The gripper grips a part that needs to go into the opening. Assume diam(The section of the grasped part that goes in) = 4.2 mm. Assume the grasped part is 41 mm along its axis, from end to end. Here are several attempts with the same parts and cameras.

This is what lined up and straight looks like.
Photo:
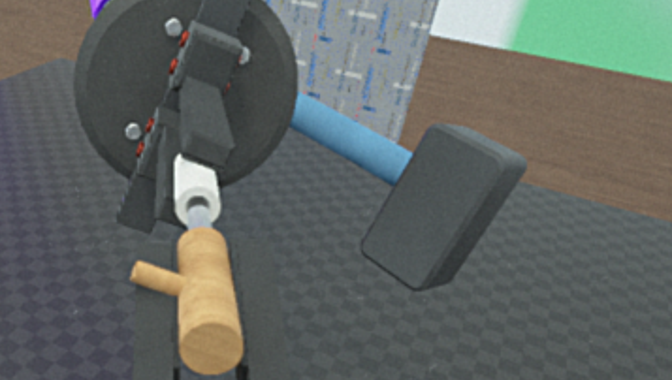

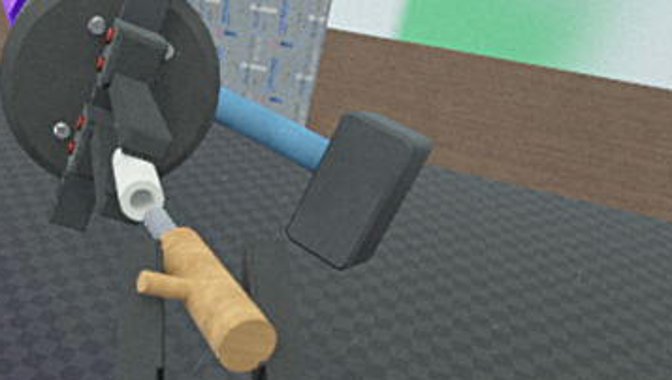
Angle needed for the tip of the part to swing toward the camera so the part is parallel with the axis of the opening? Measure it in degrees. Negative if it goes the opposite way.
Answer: -3
